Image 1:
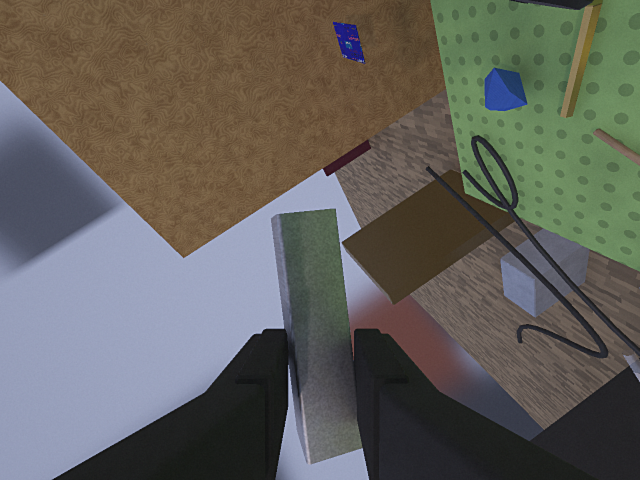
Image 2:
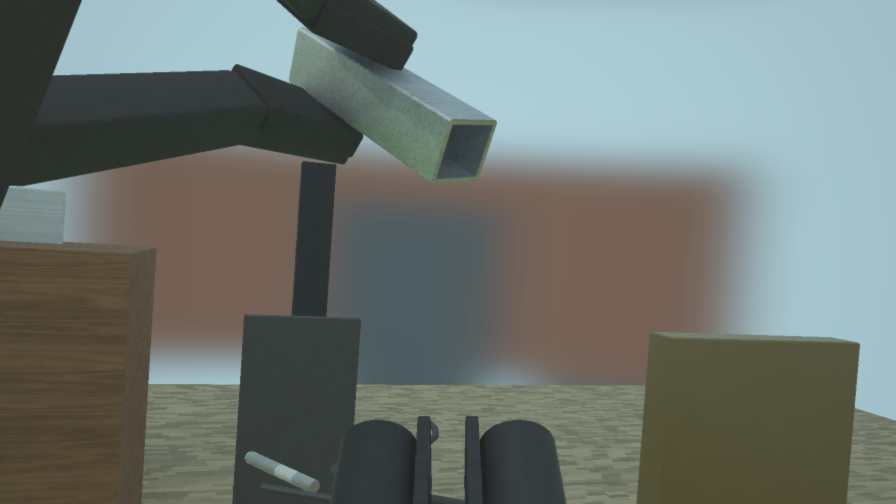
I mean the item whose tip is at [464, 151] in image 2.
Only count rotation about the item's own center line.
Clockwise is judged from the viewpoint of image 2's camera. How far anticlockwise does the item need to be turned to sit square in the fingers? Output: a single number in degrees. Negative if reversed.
-14
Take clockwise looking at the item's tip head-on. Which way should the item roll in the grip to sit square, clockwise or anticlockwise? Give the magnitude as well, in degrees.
Clockwise, 14°
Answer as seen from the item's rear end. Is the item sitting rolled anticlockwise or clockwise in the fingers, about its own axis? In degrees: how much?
Clockwise, 14°
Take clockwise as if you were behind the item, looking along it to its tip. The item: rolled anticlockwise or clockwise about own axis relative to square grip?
Clockwise
